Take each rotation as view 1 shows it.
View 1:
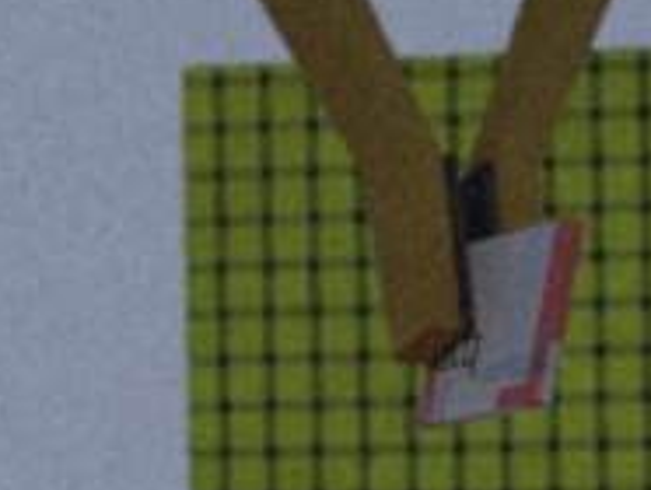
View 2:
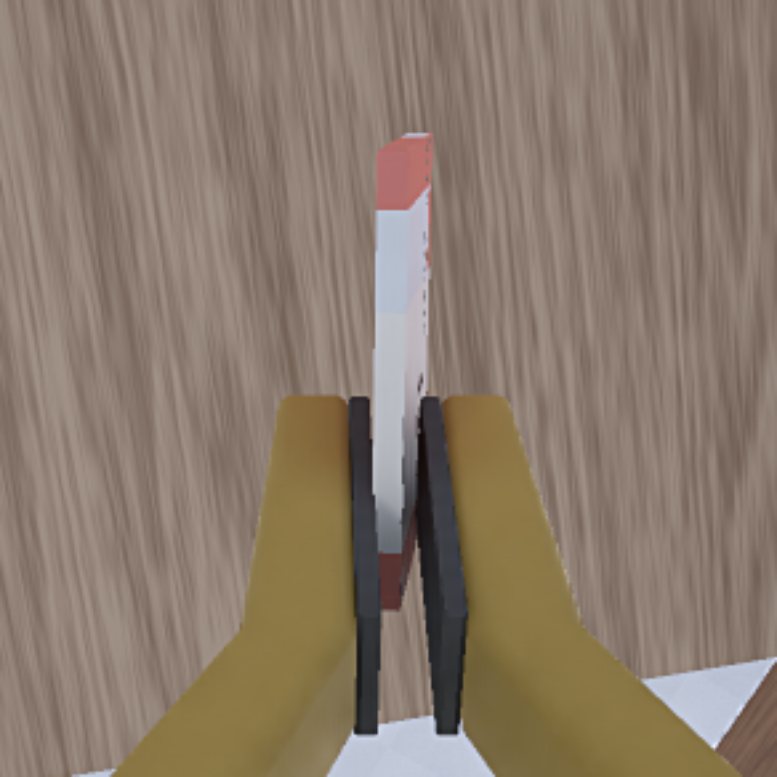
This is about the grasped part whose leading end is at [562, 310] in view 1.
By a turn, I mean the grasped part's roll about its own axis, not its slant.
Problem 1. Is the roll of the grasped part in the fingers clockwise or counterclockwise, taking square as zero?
Clockwise
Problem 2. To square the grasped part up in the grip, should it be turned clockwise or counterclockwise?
Counterclockwise
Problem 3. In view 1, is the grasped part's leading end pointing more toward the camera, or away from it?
Toward
